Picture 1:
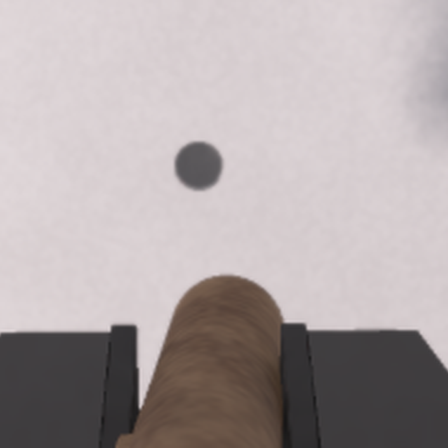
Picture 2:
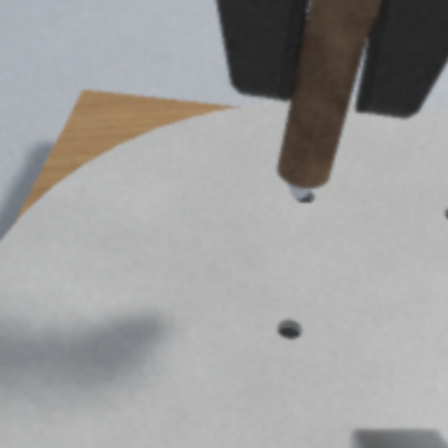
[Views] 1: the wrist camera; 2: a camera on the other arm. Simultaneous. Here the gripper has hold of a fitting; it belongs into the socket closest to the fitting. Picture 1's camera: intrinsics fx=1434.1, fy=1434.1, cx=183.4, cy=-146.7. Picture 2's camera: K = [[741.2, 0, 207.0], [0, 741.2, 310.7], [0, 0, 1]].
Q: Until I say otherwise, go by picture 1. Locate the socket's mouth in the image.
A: x=198, y=166

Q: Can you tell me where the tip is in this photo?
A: x=230, y=315

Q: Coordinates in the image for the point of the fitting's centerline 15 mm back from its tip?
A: x=219, y=376

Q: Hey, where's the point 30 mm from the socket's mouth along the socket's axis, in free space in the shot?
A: x=197, y=231

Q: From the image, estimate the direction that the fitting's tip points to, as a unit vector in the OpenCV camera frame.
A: [0.08, 0.05, 1.00]

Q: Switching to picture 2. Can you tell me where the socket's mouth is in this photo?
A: x=289, y=329

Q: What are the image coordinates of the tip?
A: x=297, y=195

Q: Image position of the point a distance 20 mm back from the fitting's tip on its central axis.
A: x=323, y=86

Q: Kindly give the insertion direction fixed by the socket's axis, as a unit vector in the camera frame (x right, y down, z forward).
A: [-0.03, 0.67, 0.74]

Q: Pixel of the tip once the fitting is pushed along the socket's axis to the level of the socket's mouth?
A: x=282, y=296

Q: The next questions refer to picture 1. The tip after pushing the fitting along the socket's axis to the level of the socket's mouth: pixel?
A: x=226, y=248

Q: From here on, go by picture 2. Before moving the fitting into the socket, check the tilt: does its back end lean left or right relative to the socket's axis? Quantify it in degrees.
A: Right, 4°

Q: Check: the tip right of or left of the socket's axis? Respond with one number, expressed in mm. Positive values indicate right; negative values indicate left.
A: -2.1

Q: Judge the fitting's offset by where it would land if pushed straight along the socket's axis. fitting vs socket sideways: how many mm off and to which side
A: 2.1 mm, left

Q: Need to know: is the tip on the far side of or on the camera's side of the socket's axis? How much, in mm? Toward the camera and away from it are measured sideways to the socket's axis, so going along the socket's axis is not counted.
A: Far side, 7.7 mm

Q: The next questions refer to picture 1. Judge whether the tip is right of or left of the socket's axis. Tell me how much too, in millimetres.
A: Right, 2.6 mm

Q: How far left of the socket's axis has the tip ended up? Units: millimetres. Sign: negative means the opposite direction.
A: -2.6
